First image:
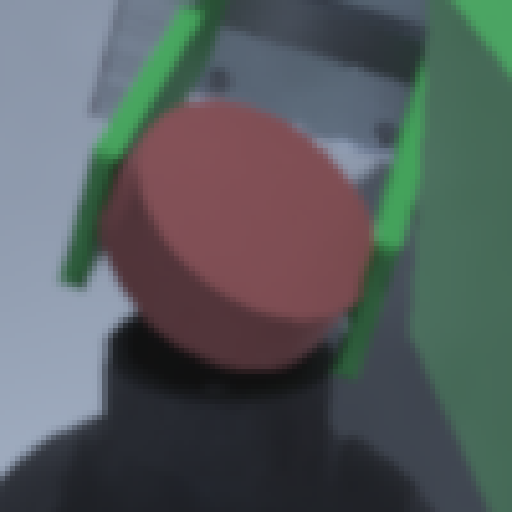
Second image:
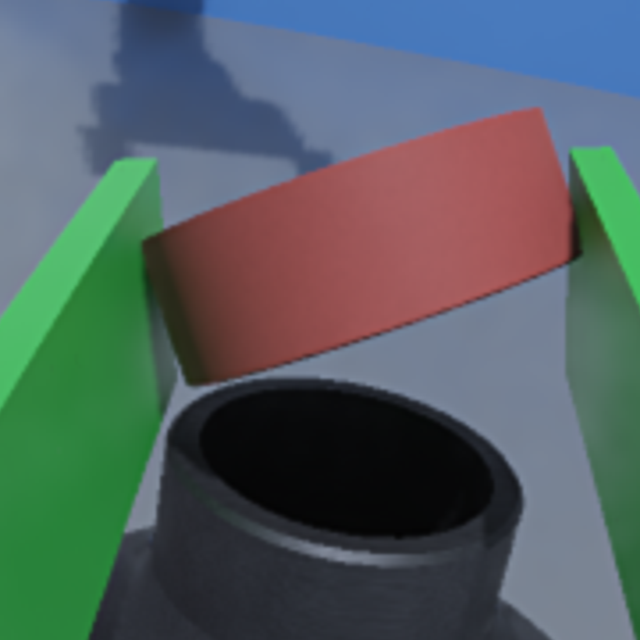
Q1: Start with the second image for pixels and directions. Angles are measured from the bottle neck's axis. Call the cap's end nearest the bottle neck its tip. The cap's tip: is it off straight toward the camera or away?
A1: Toward, by 17.7°.
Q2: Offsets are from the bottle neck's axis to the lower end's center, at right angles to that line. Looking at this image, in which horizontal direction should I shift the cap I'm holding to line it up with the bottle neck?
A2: To the left.
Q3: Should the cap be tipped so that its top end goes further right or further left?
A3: right
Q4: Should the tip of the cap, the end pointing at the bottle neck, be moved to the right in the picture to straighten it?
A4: No
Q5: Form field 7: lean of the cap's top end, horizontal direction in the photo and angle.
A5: Left, 30.5°
